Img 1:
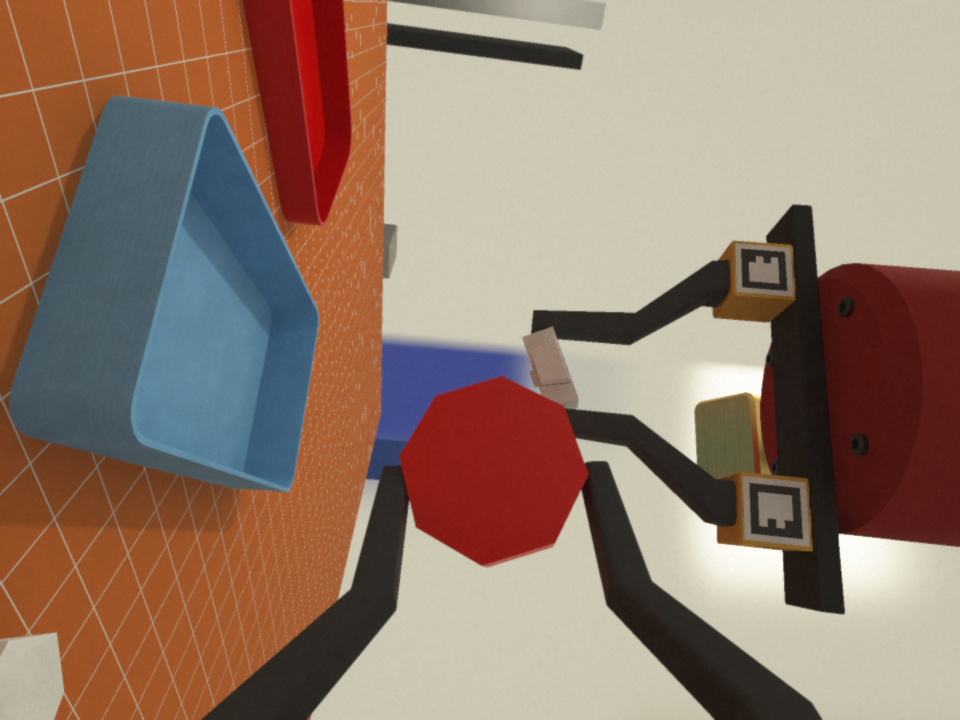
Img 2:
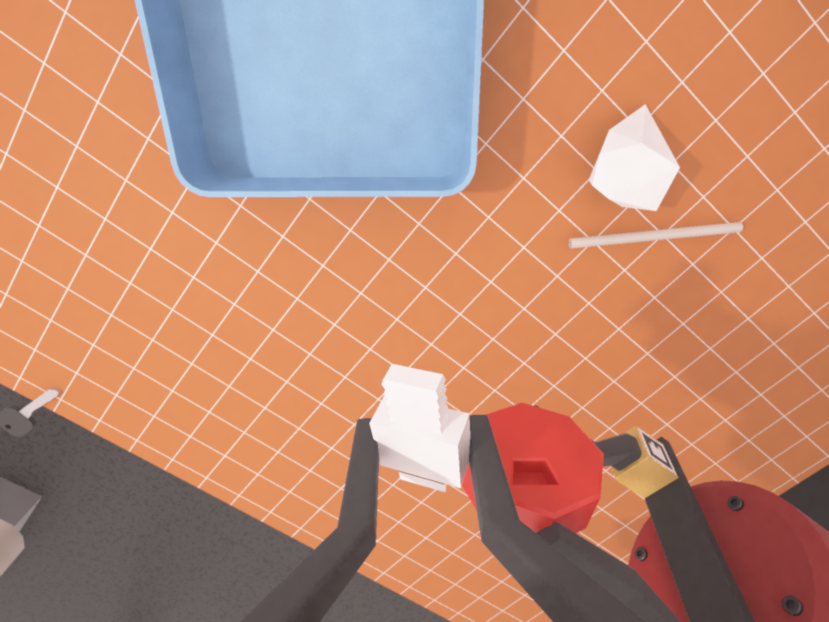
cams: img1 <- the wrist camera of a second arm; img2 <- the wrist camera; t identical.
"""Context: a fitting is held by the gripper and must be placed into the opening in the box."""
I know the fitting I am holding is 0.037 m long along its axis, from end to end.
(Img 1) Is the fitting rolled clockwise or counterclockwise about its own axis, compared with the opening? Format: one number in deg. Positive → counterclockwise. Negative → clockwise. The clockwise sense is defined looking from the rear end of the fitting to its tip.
-23
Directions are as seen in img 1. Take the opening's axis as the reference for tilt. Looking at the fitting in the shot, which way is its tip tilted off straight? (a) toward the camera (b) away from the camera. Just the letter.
a
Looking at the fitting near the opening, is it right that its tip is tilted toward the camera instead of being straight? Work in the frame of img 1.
Yes
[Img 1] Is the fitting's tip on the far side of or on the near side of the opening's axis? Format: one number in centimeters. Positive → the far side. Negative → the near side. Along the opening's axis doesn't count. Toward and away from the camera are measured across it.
+2.91
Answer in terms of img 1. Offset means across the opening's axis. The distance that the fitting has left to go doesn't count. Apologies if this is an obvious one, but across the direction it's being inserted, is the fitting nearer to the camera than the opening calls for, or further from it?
further
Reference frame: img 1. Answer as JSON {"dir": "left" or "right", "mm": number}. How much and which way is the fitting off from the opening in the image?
{"dir": "right", "mm": 5.1}
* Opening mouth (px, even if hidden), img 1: (525,470)
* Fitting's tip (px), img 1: (548,361)
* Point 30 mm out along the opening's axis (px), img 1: (526,489)
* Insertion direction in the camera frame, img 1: [-0.08, -0.36, -0.93]
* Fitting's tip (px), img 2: (427,473)
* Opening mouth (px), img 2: (533,471)
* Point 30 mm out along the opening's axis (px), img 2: (557,393)
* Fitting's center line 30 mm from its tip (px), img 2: (416,398)
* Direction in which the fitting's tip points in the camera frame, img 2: [0.09, 0.76, 0.64]
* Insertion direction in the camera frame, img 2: [-0.05, 0.80, 0.59]
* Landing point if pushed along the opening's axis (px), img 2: (426,483)
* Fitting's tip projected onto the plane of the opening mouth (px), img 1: (549,356)
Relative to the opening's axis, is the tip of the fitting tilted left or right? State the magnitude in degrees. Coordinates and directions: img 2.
Right, 7 deg
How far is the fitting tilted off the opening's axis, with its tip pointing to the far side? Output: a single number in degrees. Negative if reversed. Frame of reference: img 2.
+6
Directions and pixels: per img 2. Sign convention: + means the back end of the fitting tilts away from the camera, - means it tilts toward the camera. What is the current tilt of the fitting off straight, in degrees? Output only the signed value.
-6
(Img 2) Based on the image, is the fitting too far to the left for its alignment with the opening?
Yes
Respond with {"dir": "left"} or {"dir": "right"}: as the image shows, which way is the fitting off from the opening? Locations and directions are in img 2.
{"dir": "left"}
